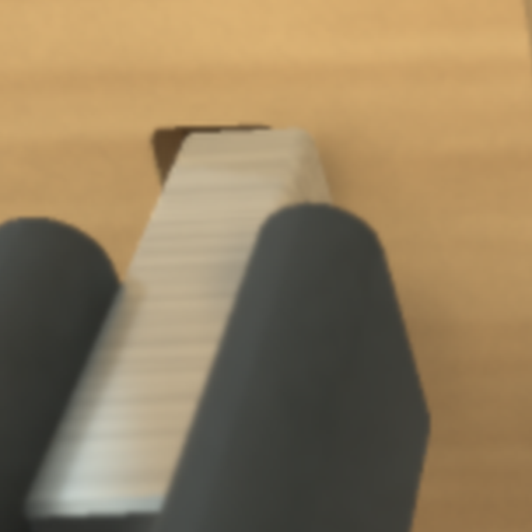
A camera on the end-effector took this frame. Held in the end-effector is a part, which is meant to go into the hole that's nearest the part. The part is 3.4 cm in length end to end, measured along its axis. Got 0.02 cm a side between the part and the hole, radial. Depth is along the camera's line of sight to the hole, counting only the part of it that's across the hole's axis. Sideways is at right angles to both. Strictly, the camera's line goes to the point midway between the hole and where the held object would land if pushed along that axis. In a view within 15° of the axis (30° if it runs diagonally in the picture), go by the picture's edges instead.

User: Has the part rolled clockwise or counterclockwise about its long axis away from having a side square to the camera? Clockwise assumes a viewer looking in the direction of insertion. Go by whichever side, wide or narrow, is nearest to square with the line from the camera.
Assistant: counterclockwise

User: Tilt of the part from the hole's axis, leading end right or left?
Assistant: left

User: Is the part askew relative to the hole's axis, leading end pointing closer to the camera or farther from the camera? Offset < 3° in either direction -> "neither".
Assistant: closer

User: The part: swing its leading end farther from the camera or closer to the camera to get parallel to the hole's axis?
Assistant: farther

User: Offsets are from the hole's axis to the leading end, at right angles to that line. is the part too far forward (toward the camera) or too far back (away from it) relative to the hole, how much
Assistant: too far forward, 3 mm

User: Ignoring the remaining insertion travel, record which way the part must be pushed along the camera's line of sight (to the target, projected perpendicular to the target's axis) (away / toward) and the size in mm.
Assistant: Away, 3 mm

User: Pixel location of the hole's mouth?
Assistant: [226, 186]

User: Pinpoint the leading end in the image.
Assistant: [264, 178]

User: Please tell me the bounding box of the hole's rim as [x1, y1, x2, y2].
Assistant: [146, 126, 304, 243]

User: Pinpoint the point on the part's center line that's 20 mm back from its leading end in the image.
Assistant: [192, 377]

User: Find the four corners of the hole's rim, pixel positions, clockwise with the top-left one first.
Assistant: [146, 129], [277, 126], [304, 240], [179, 243]

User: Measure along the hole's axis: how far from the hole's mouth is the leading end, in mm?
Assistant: 2 mm

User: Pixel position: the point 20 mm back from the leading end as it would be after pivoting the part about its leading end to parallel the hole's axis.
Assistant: [170, 340]

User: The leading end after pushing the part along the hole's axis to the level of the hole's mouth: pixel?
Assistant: [271, 166]
